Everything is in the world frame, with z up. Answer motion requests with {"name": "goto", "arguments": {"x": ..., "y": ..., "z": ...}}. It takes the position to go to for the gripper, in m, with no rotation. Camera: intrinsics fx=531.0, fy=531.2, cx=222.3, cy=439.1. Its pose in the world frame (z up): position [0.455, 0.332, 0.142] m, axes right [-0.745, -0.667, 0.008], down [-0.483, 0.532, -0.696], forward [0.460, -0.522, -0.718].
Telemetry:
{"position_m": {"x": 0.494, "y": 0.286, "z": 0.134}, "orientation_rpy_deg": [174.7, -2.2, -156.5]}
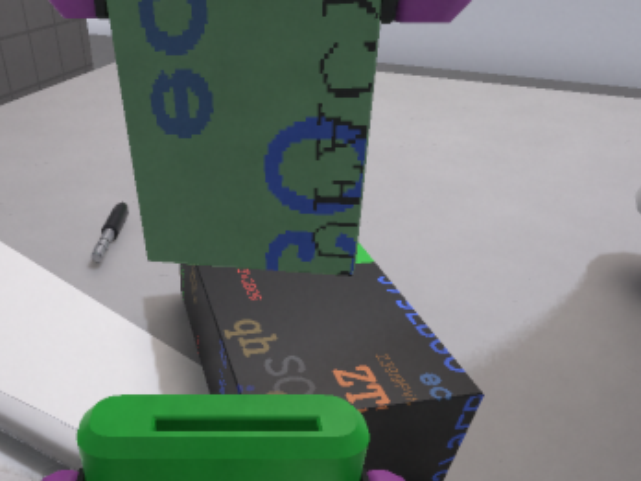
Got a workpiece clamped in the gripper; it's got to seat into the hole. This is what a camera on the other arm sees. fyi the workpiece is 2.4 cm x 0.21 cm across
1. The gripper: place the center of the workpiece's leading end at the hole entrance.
{"name": "goto", "arguments": {"x": 0.495, "y": 0.286, "z": 0.108}}

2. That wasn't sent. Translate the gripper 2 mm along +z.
{"name": "goto", "arguments": {"x": 0.494, "y": 0.286, "z": 0.136}}

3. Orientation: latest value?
[174.7, -2.2, -156.5]
